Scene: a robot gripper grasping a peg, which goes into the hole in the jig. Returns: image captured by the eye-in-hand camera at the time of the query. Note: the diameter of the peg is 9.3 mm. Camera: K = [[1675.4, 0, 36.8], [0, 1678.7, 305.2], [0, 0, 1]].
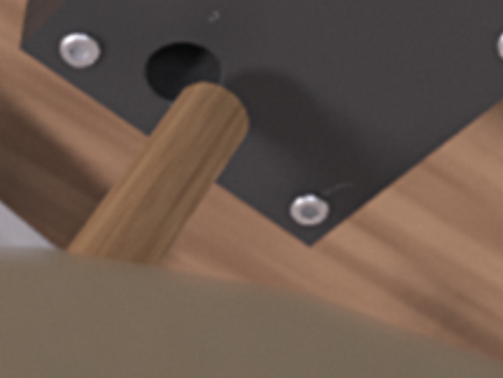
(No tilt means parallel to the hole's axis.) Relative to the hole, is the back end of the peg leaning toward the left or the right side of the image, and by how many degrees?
Toward the left side, 21.4 degrees
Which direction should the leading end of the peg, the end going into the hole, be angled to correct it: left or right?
left
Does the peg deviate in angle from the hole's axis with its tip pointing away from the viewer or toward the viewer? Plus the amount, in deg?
2.0° away
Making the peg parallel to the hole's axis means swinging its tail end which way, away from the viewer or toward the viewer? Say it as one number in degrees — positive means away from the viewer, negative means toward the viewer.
2.0
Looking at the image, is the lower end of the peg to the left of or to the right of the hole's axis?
Right
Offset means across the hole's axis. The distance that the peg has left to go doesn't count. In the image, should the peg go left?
Yes
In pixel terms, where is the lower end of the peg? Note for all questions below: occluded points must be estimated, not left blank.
(214, 112)
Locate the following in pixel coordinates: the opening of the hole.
(183, 75)
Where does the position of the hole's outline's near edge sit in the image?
(184, 43)
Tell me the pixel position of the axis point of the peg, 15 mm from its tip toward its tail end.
(165, 182)
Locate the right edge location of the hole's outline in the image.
(221, 75)
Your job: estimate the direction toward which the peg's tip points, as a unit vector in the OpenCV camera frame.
[0.45, -0.62, 0.65]
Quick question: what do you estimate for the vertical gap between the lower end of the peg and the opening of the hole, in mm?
7.6
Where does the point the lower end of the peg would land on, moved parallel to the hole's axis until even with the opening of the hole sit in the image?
(215, 75)
